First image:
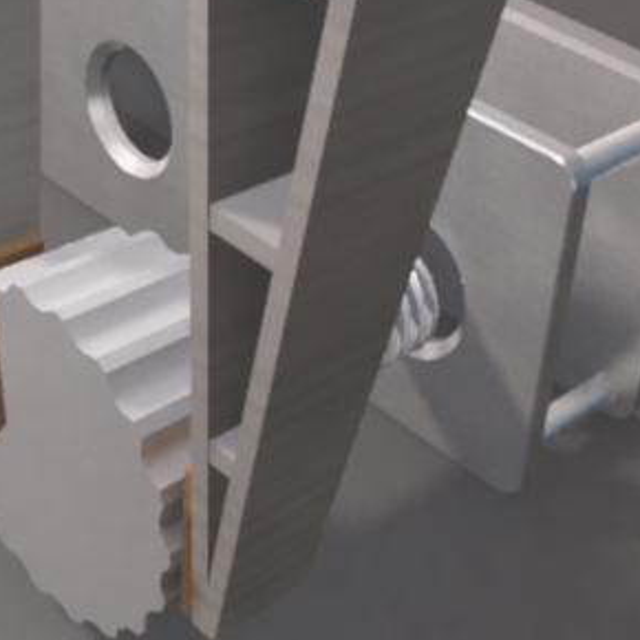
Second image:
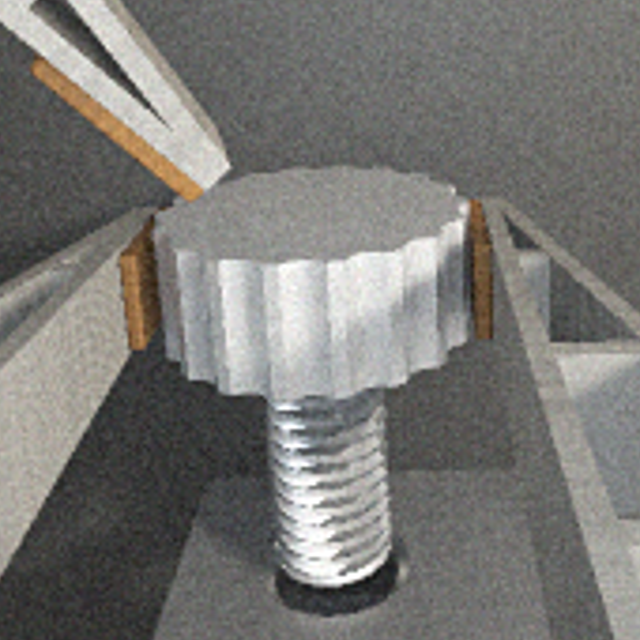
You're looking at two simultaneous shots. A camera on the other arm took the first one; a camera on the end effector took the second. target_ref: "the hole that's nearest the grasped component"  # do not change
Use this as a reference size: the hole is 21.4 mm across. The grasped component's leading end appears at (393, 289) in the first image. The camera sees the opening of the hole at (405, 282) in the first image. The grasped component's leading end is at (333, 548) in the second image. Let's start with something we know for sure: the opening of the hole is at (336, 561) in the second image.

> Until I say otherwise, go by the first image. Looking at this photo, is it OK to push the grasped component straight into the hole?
Yes. It's lined up and straight, so slide it straight in.
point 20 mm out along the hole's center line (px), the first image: (308, 330)
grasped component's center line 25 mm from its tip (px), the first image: (269, 351)
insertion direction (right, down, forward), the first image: [0.66, -0.31, 0.69]
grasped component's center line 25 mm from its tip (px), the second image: (325, 417)
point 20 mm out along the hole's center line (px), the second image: (329, 458)
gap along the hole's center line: 2.8 mm
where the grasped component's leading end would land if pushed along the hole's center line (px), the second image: (334, 562)
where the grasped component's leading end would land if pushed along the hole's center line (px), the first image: (406, 283)
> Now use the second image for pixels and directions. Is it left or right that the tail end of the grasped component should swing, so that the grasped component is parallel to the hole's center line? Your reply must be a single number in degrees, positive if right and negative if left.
0
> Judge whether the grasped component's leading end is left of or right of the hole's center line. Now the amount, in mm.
left, 0.3 mm
